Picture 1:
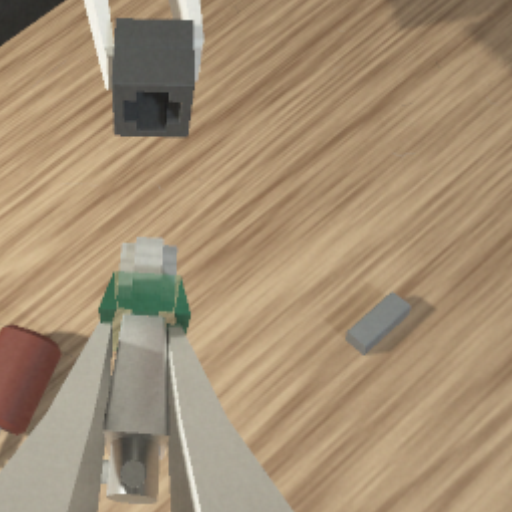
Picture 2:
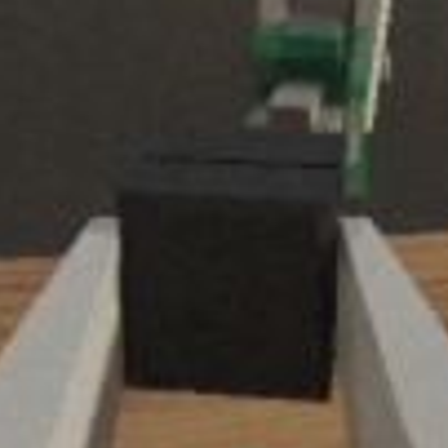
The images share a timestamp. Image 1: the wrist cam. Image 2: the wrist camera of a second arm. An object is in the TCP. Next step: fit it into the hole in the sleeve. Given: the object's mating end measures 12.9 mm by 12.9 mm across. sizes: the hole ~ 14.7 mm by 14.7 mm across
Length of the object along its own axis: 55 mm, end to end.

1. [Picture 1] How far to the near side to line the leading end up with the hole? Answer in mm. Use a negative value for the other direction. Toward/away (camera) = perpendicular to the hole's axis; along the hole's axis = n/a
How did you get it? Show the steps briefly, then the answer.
Picture 1: leading end at (149,250), hole at (152,112)
Picture 2: leading end at (288,148), hole at (255,214)
Let g be the gap along the axis, d the offset away from picture 1's camera, and s the offset to the right in picture 1
s ≈ 0.0 mm
In picture 1 it looks 31.6 mm out along the axis: 0.75 g + 0.66 d = 31.6
In picture 2 it looks 10.4 mm out along the axis: 0.37 g - 0.88 d - 0.29 s = 10.4
Solving: g = 38.3 mm, d = 4.3 mm
So: 4.3
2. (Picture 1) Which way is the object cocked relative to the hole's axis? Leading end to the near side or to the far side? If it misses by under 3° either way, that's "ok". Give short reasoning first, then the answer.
If it were straight, the object would be seen about 63° from end-on
It's seen about 62° from end-on
Its back end leans 63 - 62 = 1° to the near side, so its leading end points to the far side
So: ok
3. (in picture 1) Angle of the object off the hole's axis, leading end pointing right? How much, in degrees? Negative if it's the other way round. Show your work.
Leading end at (149,250)
50 mm back along its center line: (133,474)
If it were straight, that would be at (144,475)
The difference has a component of 11.0 px left
At about 5.07 px/mm, that's 11.0 / 5.07 = 2.2 mm
Its back end leans asin(2.2 / 50) = 3° that way, so its leading end points right
So: 3
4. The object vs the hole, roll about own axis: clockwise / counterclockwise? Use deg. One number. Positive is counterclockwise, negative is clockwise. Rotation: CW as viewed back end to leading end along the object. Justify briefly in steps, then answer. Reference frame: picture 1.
Across its leading end, its midline runs from (123,248) to (175,251)
Matched to the hole, that would run from (123,248) to (175,251)
So it's rolled about 0°
So: 0
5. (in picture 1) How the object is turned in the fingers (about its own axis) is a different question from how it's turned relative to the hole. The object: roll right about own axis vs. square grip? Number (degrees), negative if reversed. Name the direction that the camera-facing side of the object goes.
0
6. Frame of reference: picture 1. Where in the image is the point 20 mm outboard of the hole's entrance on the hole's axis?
(150,176)
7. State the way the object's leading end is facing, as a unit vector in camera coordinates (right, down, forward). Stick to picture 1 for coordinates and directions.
[0.07, -0.89, 0.45]
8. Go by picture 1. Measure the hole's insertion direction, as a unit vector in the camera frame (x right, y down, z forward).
[0.03, -0.89, 0.45]
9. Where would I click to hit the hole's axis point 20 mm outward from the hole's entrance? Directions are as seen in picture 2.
(275,159)
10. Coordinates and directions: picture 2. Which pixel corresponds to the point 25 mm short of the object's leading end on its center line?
(311,102)
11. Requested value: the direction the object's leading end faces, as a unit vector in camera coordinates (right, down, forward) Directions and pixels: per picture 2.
[-0.19, 0.23, -0.95]
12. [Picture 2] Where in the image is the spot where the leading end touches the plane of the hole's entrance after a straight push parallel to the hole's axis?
(254,249)
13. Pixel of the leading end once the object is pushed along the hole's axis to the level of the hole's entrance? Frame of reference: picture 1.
(151,123)
